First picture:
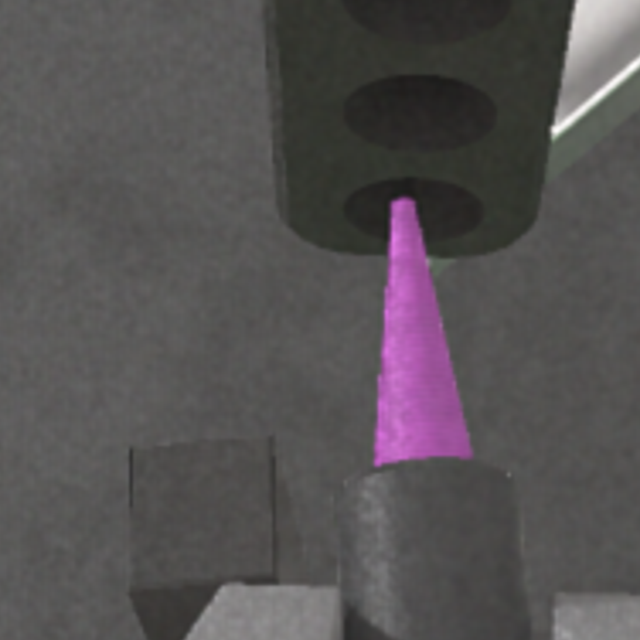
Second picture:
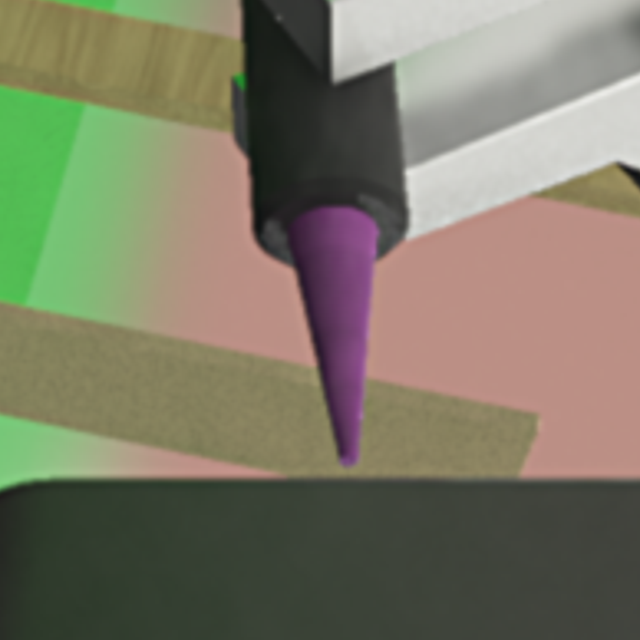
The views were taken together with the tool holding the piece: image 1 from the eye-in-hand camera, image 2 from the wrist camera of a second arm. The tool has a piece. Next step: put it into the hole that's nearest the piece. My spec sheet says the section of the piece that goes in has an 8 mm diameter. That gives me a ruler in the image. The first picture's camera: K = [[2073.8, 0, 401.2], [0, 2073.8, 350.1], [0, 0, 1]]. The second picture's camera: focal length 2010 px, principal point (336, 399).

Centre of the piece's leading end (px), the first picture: (403, 203)
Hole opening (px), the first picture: (419, 114)
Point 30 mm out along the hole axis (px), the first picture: (411, 454)
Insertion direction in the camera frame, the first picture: [0.02, -0.92, 0.40]
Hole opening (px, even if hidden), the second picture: (321, 551)
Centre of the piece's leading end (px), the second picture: (348, 461)
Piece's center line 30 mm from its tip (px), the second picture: (327, 171)
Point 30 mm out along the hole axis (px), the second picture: (322, 262)
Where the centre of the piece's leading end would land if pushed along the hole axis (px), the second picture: (349, 559)
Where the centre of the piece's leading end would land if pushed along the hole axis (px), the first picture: (406, 100)
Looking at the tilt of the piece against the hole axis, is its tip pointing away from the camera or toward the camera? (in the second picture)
Away
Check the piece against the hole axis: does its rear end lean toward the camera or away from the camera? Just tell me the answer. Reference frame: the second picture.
Toward
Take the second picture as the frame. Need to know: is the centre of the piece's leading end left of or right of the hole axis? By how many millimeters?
Right, 2.2 mm
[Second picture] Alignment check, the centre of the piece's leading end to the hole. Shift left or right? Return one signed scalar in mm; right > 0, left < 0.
-2.2
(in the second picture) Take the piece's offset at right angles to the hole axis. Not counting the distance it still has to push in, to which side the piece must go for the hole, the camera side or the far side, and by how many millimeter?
To the camera side, 1.2 mm.
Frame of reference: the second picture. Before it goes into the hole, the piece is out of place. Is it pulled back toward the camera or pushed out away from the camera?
Pushed out
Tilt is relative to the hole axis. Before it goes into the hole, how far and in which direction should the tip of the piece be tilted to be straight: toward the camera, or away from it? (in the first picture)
3.6° away from the camera
